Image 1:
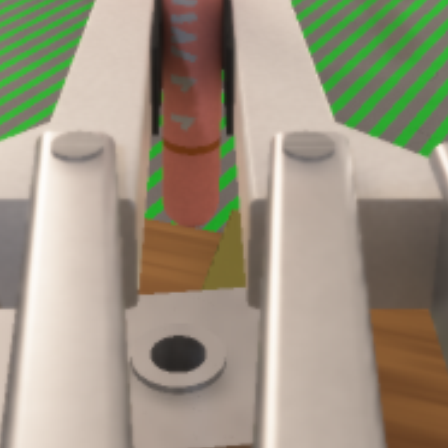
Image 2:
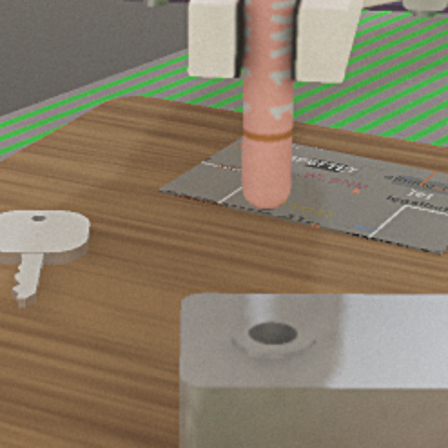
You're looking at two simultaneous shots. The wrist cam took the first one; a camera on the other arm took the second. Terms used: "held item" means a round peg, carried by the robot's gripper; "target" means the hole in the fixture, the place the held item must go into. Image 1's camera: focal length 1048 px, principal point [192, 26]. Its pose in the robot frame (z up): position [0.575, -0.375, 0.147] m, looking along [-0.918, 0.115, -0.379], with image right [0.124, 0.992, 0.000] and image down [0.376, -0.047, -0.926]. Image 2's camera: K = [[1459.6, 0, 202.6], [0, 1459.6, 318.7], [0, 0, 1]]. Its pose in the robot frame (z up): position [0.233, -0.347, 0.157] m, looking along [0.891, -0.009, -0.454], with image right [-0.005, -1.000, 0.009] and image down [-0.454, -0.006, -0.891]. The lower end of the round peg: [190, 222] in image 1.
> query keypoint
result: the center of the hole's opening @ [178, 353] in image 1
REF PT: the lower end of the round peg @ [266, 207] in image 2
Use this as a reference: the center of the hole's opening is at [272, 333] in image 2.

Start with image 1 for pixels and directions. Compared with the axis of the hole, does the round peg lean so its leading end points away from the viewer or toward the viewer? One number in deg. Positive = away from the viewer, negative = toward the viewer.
-1
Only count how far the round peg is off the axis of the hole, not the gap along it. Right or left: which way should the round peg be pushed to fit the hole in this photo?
It should be pushed to the left.
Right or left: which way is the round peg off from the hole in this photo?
It's off to the right.
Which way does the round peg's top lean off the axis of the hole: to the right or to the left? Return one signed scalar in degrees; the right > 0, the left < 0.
1
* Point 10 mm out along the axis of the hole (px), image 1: [177, 298]
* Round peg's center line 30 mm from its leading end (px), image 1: [192, 22]
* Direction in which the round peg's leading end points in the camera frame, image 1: [-0.01, 0.93, 0.37]
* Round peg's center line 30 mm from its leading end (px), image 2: [269, 26]
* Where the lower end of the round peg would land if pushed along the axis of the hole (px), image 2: [262, 332]
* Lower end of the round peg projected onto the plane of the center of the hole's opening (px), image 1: [190, 353]
